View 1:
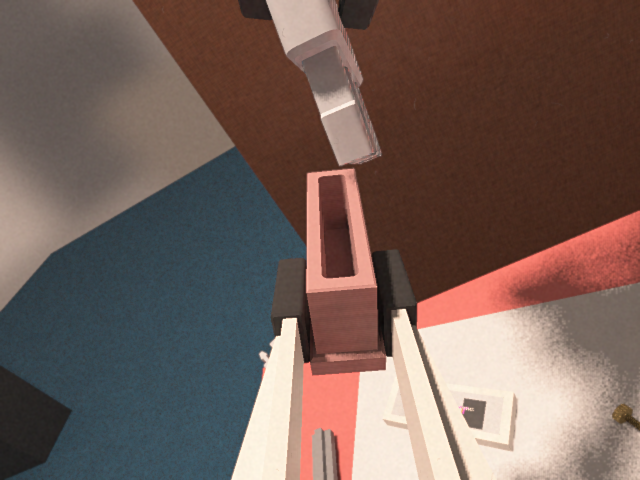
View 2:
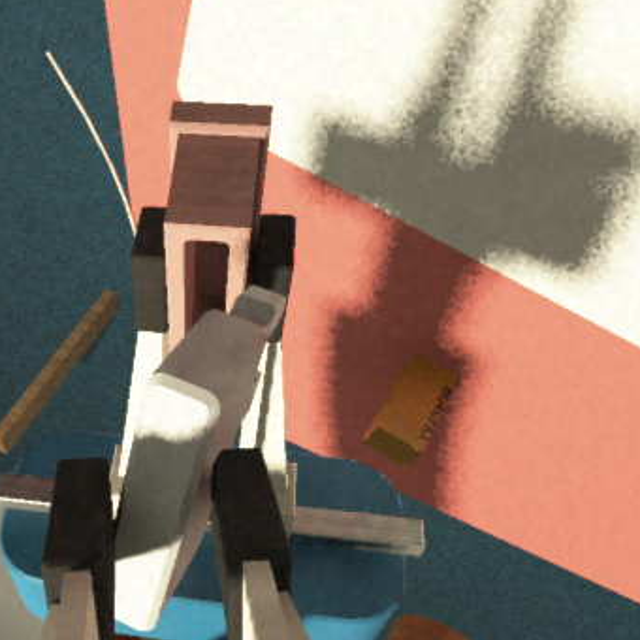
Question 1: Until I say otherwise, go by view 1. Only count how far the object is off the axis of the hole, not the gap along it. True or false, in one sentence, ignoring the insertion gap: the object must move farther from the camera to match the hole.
False, it must not move farther from the camera.
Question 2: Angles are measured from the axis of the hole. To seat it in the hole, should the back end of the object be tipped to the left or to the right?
right
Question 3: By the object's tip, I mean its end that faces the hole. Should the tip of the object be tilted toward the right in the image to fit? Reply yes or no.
no
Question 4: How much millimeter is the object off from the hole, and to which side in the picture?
6.8 mm to the right
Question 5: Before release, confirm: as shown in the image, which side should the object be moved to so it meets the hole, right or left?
Left
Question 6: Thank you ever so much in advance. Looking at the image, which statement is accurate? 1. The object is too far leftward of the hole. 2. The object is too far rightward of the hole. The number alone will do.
2
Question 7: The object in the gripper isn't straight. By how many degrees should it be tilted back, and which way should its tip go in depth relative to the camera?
30°, tip away from the camera
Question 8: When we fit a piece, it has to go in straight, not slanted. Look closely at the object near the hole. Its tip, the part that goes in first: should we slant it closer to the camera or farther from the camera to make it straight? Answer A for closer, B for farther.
B
